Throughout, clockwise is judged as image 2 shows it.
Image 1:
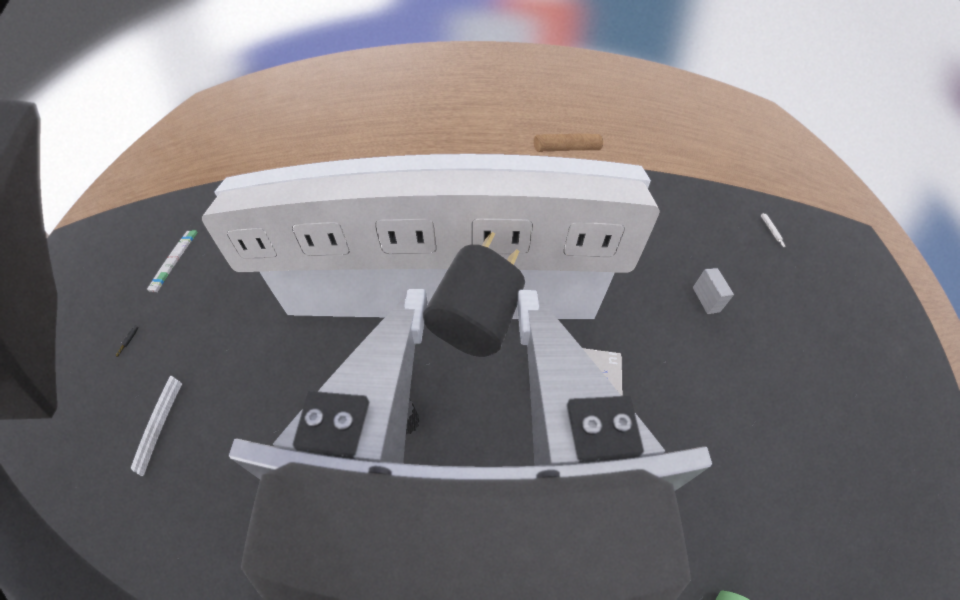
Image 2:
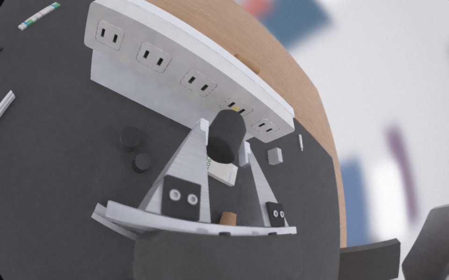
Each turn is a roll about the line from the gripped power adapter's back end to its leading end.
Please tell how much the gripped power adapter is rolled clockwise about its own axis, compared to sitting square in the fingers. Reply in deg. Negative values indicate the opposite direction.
30
